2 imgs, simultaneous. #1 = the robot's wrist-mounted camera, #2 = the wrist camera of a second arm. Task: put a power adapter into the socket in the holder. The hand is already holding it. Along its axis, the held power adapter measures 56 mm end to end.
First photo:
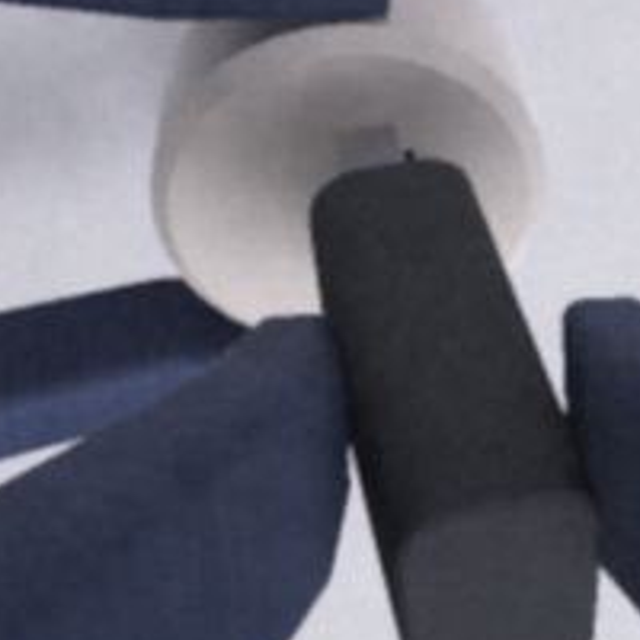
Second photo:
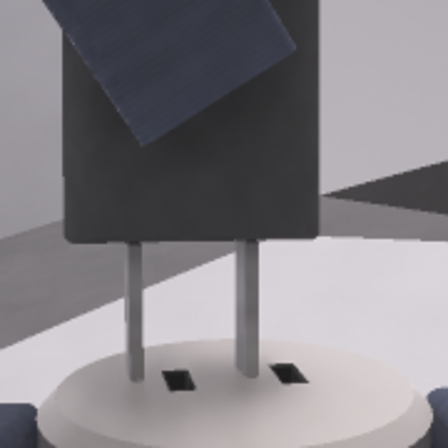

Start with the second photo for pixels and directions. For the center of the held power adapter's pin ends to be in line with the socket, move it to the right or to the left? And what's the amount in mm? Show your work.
Tip at [191, 376], socket at [233, 376]
Gap along the axis ≈ 0.7 mm
Pushed straight in, it lands at [191, 382]
Its miss has a component of 42.2 px to the left
Scale that way ≈ 8.83 px/mm
Offset = 42.2 / 8.83 = 4.8 mm
=> 4.8 mm right

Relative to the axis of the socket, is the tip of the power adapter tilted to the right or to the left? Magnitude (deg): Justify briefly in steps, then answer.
Tip at [191, 376]
20 mm back along its center line: [189, 197]
If it were straight, that would be at [188, 199]
The difference has a component of 1.1 px to the right
At about 9.24 px/mm, that's 1.1 / 9.24 = 0.1 mm
Its rear end leans asin(0.1 / 20) = 0° that way
=> 0 degrees

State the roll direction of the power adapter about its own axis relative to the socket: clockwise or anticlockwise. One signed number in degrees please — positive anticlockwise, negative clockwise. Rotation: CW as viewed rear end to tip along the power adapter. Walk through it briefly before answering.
Across its tip, its midline runs from [128, 379] to [253, 374]
Matched to the socket, that would run from [128, 379] to [253, 374]
So it's rolled about 0°
=> 0

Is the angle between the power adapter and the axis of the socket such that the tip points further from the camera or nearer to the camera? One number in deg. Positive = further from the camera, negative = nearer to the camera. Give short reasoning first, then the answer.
If it were straight, the power adapter would be seen about 73° from end-on
It's seen about 81° from end-on
Its rear end leans 81 - 73 = 8° further from the camera, so its tip points nearer to the camera
=> -8

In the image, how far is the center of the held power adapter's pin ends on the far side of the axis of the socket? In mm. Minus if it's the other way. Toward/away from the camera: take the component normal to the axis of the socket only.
-2.0
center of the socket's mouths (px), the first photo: [381, 211]
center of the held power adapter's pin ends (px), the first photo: [367, 179]
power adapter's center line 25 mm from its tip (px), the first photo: [416, 339]
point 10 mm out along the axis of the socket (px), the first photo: [386, 270]
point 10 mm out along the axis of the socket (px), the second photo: [233, 291]
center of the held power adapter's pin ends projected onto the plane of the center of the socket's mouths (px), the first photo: [367, 175]
